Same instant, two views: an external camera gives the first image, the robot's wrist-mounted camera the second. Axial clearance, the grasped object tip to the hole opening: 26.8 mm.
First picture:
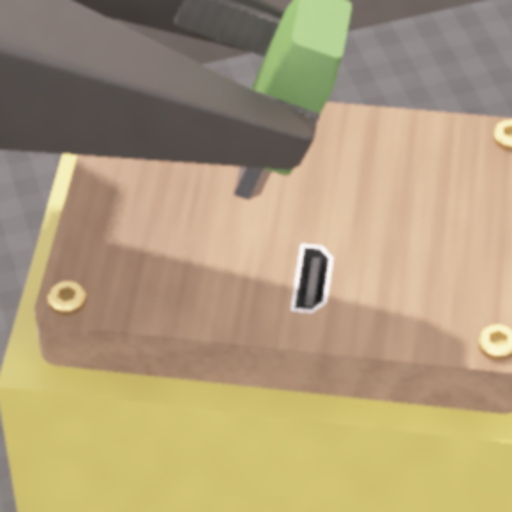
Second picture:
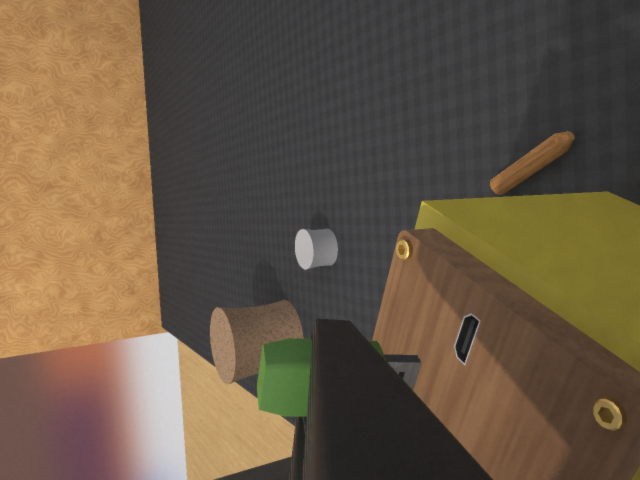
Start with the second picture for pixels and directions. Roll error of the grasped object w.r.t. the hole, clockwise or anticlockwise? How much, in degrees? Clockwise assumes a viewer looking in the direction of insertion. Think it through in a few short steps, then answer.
Across its tip, its midline runs from x=405, y=400 to x=419, y=356
Matched to the hole, that would run from x=405, y=401 to x=419, y=355
So it's rolled about 1° clockwise
=> clockwise, 1°

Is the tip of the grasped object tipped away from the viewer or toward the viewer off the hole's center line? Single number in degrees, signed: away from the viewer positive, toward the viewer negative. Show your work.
If it were straight, the grasped object would be seen about 54° from end-on
It's seen about 67° from end-on
Its rear end leans 67 - 54 = 13° away from the viewer, so its tip points toward the viewer
=> -13

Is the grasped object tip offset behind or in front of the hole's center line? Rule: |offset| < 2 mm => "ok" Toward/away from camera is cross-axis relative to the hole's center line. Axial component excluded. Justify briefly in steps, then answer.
The second picture: tip at x=412, y=379, hole at x=465, y=337
The first picture: tip at x=252, y=170, hole at x=312, y=278
Let g be the gap along the axis, d the offset away from the second picture's camera, and s the offset downward in the second picture
s ≈ 7.1 mm
In the second picture it looks 14.8 mm out along the axis: 0.74 g + 0.67 d - 0.02 s = 14.8
In the first picture it looks -10.3 mm across the axis (right is positive): 0.77 d - 0.64 s = -10.3
Solving: g = 27.0 mm, d = -7.5 mm
=> in front
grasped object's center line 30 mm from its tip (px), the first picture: x=308, y=50
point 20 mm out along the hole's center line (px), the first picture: x=313, y=201
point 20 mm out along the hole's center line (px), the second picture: x=409, y=349
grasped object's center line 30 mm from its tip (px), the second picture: x=289, y=377
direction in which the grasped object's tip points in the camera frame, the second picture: [0.97, 0.07, 0.22]
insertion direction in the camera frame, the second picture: [0.87, -0.07, 0.48]
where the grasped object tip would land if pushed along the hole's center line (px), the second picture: x=492, y=359
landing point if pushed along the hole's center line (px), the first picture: x=254, y=274

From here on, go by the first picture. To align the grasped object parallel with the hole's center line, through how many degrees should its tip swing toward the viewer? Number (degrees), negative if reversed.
2

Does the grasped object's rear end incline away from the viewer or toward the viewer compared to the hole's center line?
toward
